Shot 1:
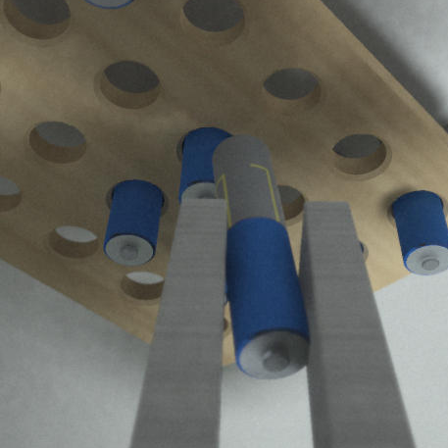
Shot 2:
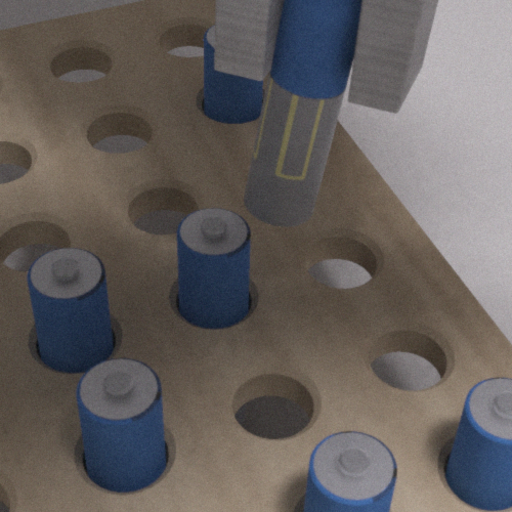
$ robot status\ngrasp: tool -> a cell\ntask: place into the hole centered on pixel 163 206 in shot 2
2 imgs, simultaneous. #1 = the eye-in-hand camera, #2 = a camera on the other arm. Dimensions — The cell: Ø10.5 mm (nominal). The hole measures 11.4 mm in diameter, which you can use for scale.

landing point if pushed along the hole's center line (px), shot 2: [274, 263]
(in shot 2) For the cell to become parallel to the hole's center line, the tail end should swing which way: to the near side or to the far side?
near side
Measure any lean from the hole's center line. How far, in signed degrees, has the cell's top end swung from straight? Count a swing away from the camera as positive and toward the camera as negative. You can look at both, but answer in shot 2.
+3°
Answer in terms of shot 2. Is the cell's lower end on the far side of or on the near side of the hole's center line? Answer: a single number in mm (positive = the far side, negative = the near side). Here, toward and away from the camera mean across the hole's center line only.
-12.9
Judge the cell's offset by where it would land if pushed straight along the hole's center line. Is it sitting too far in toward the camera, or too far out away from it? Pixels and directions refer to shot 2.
Too far in toward the camera
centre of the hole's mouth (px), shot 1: [129, 88]
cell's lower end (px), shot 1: [240, 157]
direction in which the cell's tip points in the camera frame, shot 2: [-0.19, 0.71, 0.67]
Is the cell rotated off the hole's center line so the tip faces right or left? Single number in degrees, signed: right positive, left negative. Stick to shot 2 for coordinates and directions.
-8
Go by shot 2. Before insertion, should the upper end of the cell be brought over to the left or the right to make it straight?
left
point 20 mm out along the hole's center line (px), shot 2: [158, 106]
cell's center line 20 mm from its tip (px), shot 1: [253, 232]
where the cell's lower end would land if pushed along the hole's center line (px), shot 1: [241, 115]
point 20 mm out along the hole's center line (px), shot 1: [114, 161]
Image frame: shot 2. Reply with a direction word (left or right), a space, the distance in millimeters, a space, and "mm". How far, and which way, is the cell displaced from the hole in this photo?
right 17.7 mm
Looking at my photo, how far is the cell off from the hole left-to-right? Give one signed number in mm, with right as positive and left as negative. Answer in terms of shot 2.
+17.7 mm
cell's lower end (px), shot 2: [278, 205]
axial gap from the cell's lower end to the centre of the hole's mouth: 12.1 mm
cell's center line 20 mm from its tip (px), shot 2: [305, 91]
